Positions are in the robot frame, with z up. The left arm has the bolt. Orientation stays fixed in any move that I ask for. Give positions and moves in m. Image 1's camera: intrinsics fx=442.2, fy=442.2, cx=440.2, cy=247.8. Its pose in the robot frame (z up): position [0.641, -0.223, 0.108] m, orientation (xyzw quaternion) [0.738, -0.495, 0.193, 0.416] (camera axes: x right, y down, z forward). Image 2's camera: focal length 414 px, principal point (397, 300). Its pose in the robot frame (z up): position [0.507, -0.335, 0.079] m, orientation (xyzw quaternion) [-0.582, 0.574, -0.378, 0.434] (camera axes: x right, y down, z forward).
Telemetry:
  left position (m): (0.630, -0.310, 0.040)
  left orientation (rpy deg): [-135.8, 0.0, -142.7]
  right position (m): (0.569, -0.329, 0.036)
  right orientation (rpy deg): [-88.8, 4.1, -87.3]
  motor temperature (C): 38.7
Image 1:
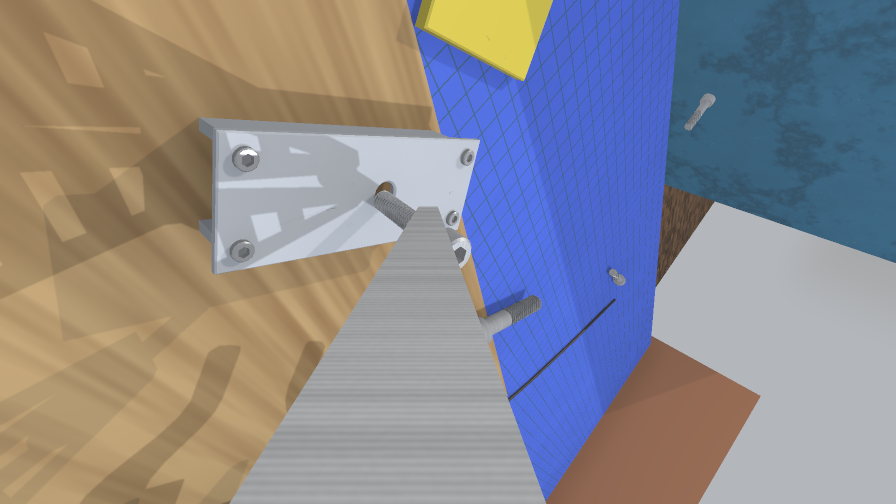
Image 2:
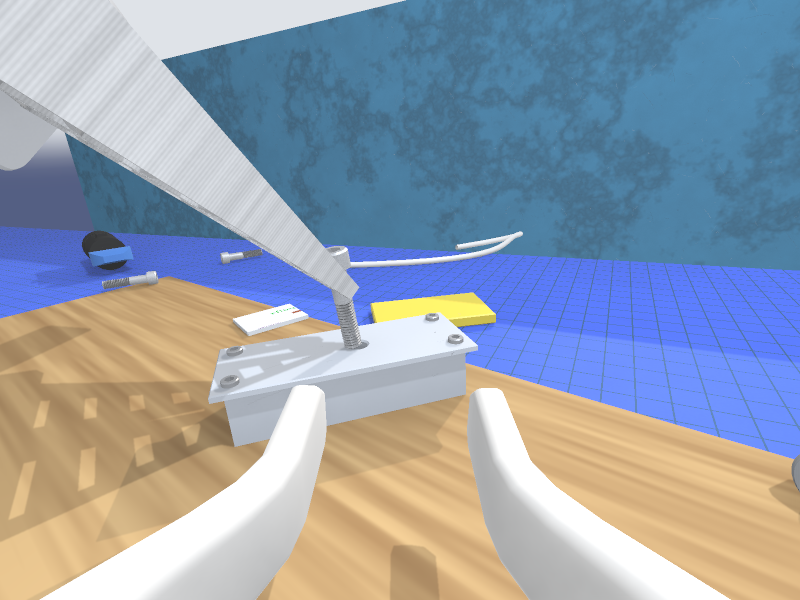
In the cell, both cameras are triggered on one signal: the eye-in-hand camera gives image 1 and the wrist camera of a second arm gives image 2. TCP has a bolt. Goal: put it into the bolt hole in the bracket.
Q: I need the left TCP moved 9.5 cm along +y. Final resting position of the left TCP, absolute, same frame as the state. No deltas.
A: (0.630, -0.215, 0.040)

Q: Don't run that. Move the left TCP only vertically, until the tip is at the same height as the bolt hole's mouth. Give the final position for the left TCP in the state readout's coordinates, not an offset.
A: (0.630, -0.310, 0.039)
